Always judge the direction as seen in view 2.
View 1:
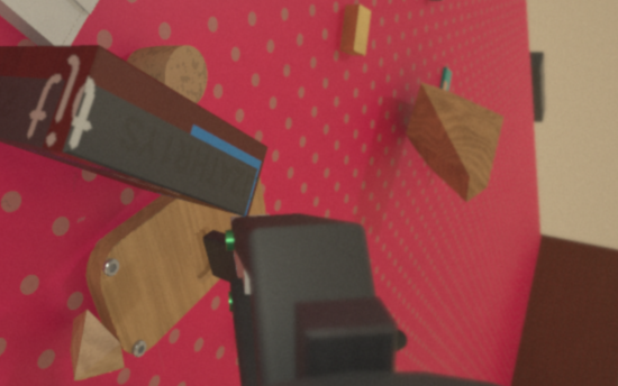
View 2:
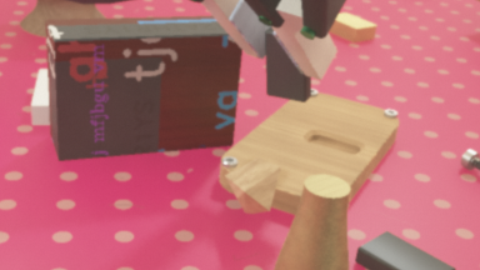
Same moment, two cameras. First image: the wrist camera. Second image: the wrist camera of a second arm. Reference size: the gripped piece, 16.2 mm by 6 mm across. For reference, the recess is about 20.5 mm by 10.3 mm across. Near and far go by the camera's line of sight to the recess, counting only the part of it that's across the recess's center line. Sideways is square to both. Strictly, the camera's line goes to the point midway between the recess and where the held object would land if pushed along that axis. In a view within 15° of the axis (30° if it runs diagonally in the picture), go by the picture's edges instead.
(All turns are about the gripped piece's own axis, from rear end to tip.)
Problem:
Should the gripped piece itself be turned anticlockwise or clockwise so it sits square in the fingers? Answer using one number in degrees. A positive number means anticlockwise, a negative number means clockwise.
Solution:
-11
